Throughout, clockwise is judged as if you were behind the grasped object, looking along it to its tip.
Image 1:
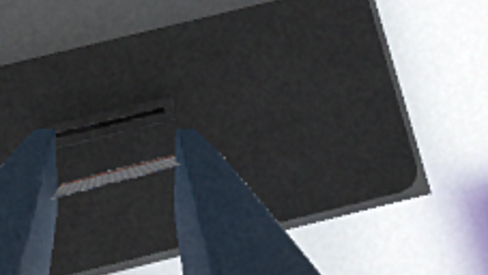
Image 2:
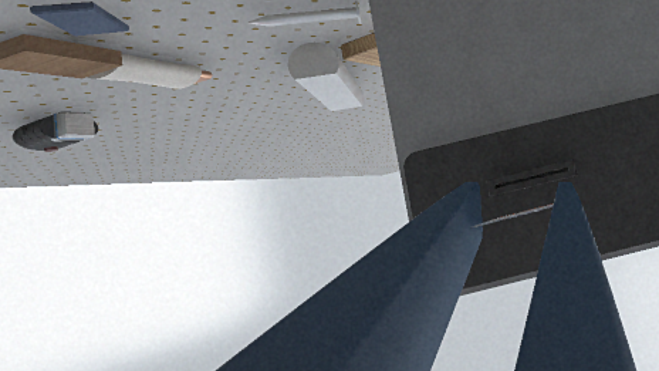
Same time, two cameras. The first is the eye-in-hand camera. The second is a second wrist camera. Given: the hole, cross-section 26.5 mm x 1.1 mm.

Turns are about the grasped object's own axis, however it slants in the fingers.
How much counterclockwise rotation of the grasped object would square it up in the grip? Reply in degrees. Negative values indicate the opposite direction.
-14
